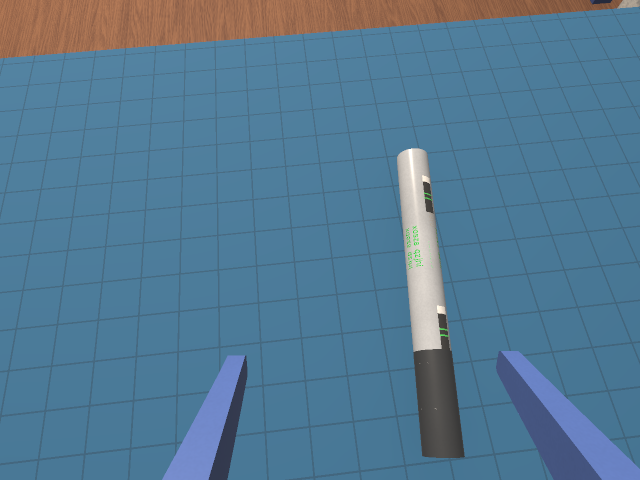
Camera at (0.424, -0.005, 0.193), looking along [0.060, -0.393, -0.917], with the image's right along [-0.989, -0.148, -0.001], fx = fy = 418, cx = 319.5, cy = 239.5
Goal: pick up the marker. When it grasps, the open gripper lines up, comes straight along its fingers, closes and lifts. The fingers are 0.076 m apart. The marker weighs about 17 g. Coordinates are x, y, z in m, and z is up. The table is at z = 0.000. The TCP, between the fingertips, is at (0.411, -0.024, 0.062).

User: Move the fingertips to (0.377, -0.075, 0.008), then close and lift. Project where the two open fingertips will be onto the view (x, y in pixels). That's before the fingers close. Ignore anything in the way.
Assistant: (361, 276) and (525, 273)

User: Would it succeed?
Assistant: Yes
